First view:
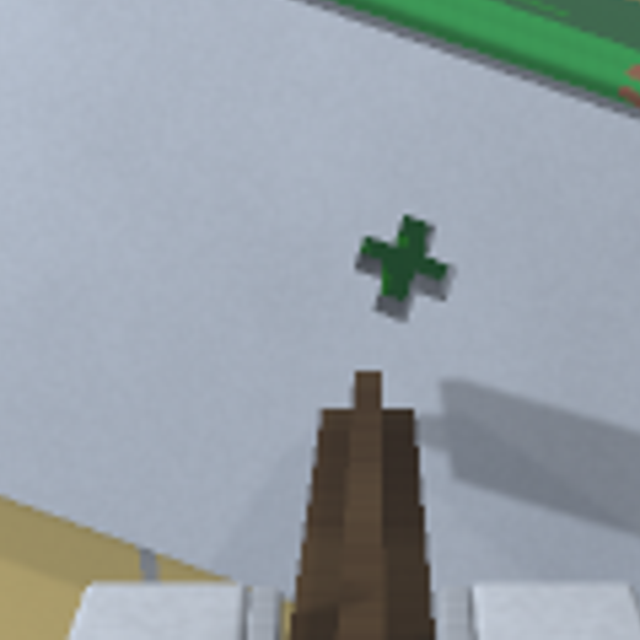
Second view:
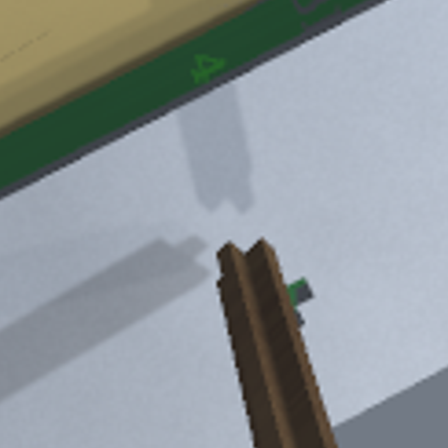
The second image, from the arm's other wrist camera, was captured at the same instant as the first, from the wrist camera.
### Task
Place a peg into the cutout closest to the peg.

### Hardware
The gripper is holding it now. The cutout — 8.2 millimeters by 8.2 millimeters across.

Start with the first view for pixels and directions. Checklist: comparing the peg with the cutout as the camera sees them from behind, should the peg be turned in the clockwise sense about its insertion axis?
Yes
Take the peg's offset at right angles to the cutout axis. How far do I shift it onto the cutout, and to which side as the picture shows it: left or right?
3.4 mm to the right
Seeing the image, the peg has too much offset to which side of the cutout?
The left
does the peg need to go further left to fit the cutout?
no
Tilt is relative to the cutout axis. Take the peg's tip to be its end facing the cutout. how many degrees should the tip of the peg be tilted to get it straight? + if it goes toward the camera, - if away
+10.2°
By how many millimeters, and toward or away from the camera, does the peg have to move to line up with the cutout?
9.0 mm toward the camera.
